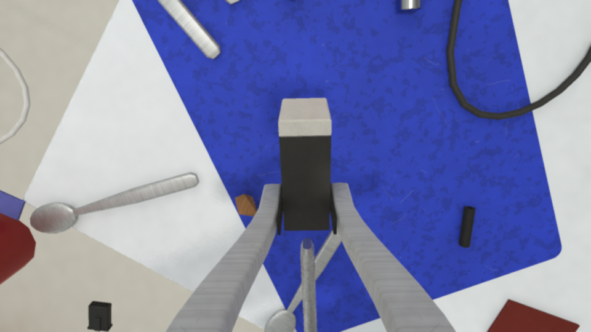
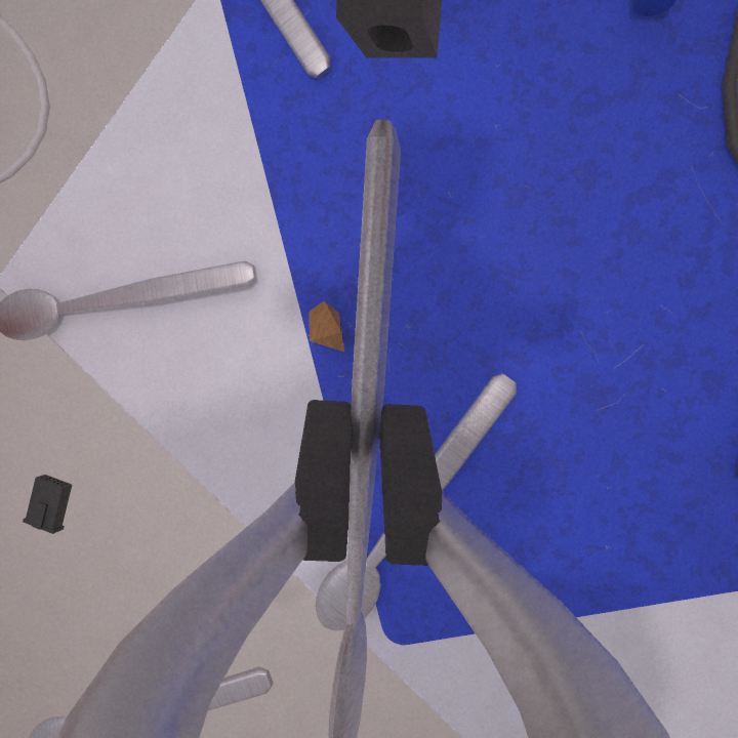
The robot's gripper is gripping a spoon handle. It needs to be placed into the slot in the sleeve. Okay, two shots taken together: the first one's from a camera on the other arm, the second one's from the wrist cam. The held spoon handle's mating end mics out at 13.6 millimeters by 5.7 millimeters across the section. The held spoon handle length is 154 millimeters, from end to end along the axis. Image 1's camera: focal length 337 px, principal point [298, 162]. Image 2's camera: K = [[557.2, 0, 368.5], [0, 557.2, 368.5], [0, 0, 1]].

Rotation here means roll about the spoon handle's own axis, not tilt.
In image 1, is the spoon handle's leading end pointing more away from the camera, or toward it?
Toward
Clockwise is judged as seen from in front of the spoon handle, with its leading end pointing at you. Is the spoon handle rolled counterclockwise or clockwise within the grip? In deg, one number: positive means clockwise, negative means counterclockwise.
+15
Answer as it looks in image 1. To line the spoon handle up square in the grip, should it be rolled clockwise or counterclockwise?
Counterclockwise
